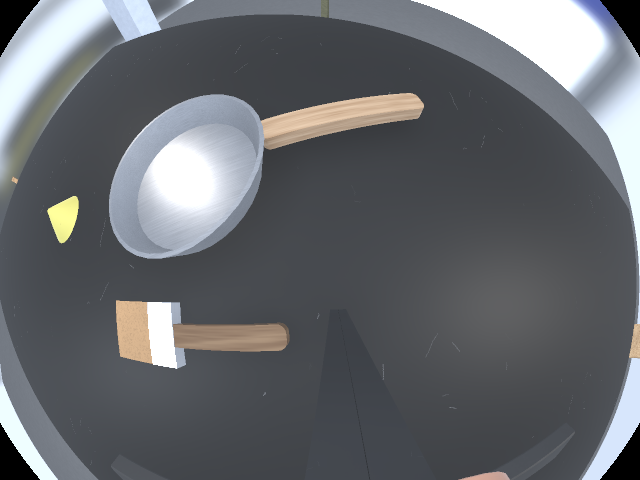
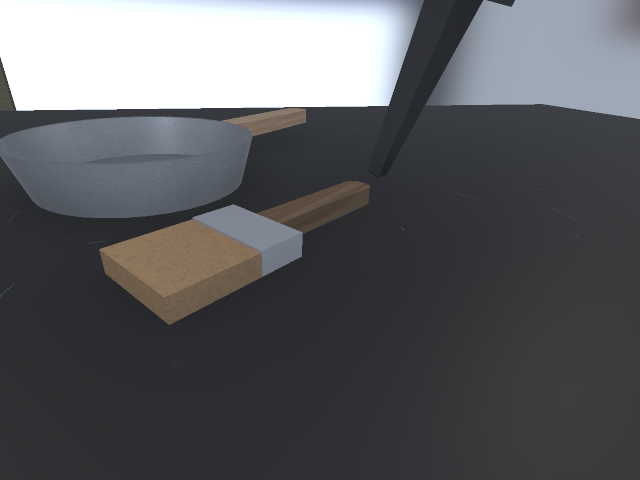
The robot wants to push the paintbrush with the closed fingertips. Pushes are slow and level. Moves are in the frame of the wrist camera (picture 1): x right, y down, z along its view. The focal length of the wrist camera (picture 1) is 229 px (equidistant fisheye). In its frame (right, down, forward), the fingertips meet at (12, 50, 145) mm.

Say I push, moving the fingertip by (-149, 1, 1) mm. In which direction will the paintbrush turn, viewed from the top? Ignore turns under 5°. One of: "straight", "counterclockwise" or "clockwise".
counterclockwise

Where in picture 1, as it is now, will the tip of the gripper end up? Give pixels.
(151, 303)

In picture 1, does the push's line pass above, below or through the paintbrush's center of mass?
Above it
